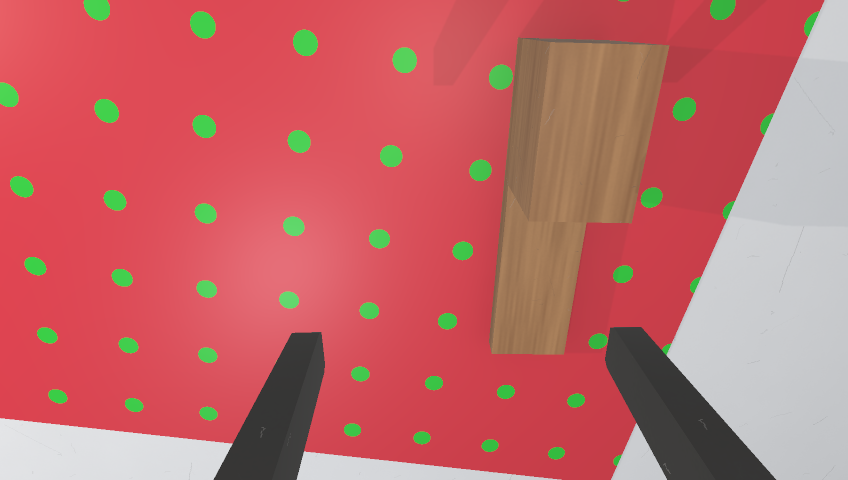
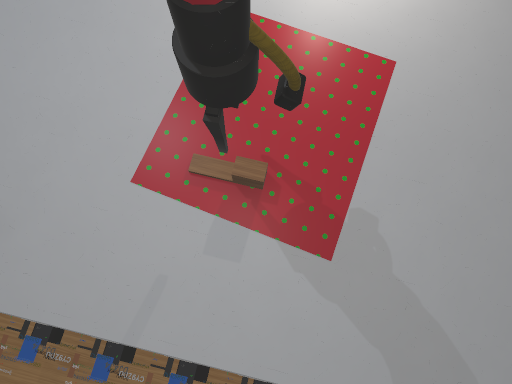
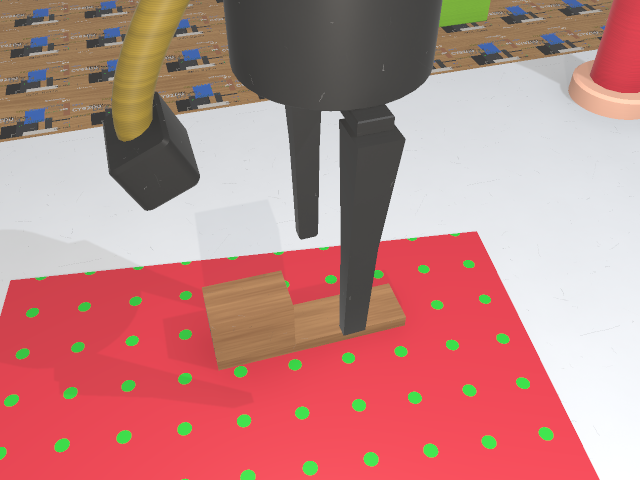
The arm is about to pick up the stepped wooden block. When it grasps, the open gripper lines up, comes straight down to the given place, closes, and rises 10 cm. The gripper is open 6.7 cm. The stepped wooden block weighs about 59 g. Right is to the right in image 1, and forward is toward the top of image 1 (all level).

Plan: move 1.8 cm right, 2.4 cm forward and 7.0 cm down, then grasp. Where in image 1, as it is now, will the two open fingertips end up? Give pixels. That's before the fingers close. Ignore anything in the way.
[405, 168] and [597, 165]

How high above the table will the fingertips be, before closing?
2.1 cm

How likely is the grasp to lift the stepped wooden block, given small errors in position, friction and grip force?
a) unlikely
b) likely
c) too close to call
a

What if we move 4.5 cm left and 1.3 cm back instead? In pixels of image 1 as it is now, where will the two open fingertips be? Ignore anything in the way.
[141, 393] and [415, 388]

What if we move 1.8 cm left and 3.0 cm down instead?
[278, 284] and [508, 280]
